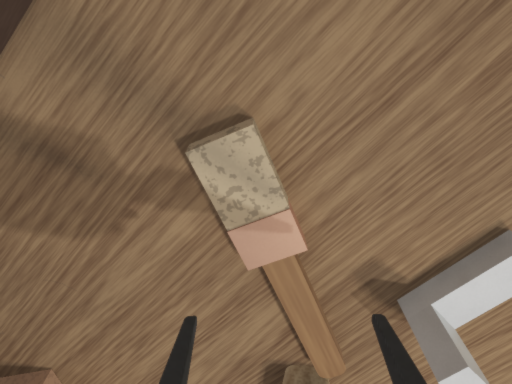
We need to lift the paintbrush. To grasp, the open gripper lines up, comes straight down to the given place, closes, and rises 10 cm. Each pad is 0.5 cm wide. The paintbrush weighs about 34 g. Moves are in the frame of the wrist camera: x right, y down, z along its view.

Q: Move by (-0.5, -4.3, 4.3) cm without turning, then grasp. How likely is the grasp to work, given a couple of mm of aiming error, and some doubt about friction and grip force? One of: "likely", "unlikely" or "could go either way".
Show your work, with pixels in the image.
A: Open fingertips: (200, 203) and (334, 201)
Their height above the table: 0.7 cm
Way in: clear.
The fingers overlap it by 0.6 cm from their tips.
Width at the pads: 3.6 cm
Once gripped, the pads press on it about 20° from head-on.
Weight: about 34 g
Center of mass: (278, 256), 3.5 cm horizontally from the middle of where it's gripped
The pads can hold that.
Answer: likely

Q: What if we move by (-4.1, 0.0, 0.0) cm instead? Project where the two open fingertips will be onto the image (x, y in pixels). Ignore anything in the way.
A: (88, 319) and (262, 317)

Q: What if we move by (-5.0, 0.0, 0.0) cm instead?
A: (64, 319) and (238, 317)

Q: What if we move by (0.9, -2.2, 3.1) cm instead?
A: (226, 248) and (369, 247)
